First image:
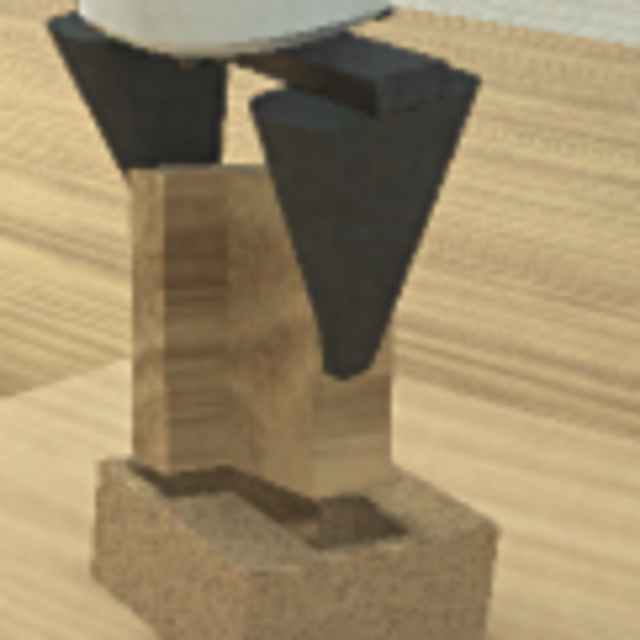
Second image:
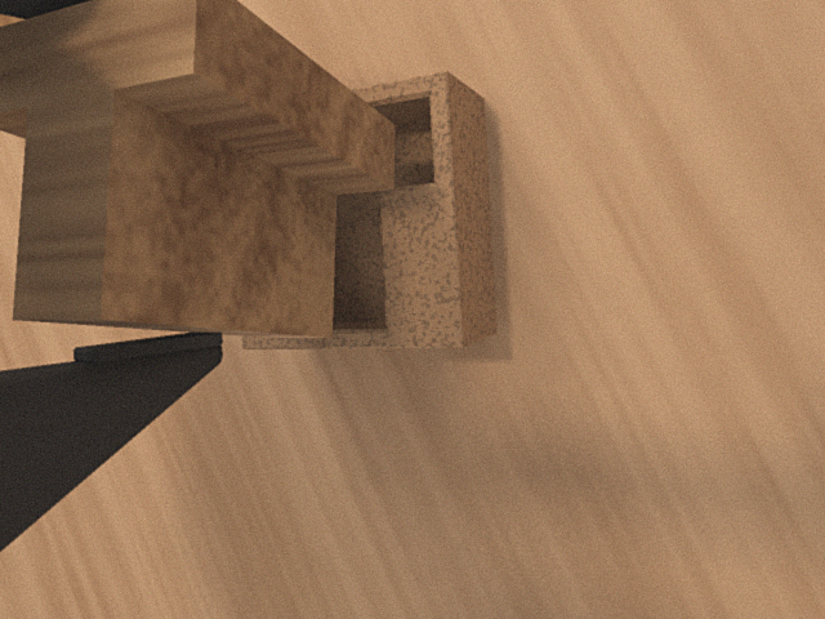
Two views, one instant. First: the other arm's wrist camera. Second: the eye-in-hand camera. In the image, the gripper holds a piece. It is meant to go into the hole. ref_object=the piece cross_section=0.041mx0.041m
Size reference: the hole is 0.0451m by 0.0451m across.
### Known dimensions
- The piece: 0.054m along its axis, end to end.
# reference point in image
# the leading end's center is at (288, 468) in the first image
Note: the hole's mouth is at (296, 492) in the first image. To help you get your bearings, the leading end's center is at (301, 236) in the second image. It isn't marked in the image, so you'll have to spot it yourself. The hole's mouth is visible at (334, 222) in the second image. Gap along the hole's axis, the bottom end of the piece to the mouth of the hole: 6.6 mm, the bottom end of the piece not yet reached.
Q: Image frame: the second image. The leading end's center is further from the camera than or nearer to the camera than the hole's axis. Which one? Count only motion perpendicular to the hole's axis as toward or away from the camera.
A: further
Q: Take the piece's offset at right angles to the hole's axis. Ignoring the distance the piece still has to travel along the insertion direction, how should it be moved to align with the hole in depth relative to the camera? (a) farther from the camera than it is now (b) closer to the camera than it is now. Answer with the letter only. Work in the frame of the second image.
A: b
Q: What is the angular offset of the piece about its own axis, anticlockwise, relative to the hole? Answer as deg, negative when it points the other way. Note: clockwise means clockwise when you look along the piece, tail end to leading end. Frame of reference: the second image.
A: -1.2
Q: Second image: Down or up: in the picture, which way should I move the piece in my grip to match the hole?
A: up
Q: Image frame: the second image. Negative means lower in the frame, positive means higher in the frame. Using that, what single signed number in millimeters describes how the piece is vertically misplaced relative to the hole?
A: -3.3 mm
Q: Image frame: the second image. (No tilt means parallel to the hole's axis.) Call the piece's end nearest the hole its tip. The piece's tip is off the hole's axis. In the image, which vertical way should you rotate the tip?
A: Up
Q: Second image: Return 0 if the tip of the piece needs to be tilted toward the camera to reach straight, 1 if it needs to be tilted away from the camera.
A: 1
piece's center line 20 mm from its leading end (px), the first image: (288, 359)
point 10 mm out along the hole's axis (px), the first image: (301, 442)
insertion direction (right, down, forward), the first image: [-0.08, 0.99, 0.06]
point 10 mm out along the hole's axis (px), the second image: (308, 220)
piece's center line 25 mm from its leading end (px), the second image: (217, 209)
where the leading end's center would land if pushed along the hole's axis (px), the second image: (318, 237)
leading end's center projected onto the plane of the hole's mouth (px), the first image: (285, 501)
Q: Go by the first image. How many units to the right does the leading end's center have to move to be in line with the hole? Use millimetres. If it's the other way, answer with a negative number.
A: +1.8
